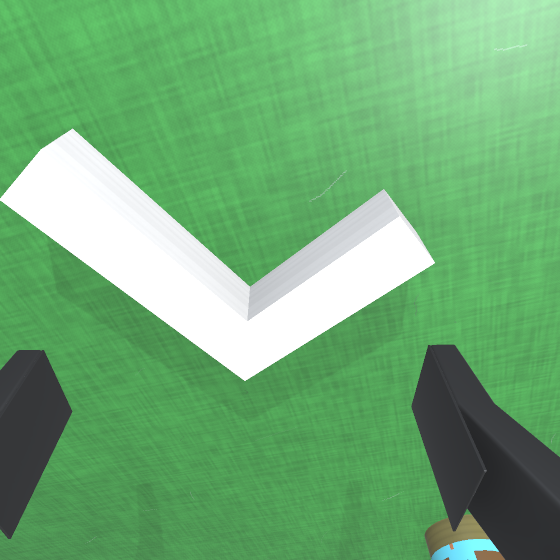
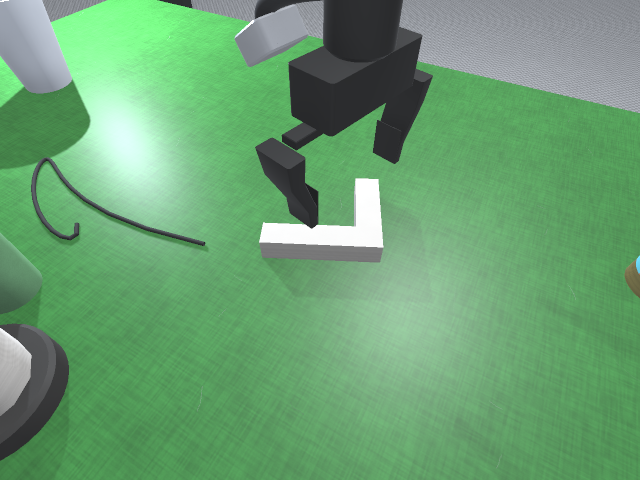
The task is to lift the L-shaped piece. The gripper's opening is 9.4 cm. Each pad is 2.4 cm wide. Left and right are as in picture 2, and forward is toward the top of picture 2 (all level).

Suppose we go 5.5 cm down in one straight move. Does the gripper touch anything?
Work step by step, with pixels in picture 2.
Path of the gripper's tip: [347, 185] to [344, 230]
Height above the table: 6.0 cm to 0.5 cm
After 4.0 cm, a finger hits the L-shaped piece at [379, 193].
Answer: Yes.
